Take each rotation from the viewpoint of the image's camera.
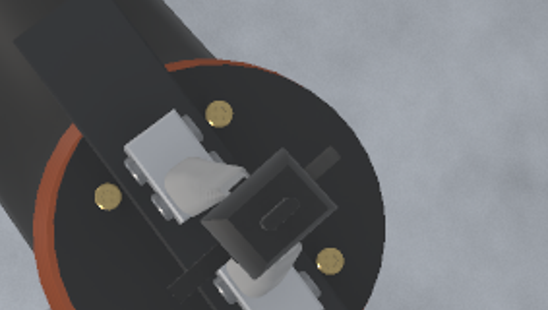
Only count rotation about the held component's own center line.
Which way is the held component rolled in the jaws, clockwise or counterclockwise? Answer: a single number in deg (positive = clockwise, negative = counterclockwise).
-5.3
